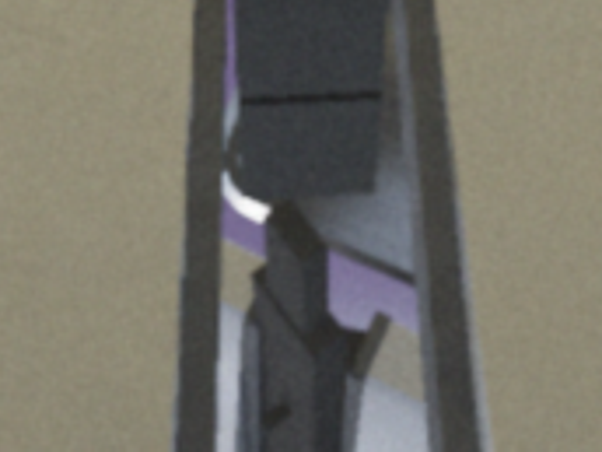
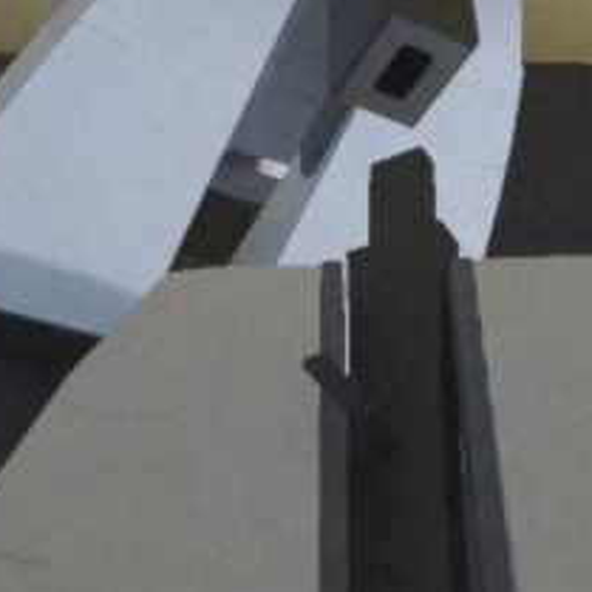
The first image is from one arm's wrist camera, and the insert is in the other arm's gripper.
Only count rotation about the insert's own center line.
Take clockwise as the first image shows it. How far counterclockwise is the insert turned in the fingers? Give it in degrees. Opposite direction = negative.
-28
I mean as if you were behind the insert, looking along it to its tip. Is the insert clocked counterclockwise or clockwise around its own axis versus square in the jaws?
counterclockwise
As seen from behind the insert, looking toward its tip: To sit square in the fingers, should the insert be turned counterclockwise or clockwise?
clockwise
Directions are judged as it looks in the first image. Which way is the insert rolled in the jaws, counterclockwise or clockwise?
clockwise
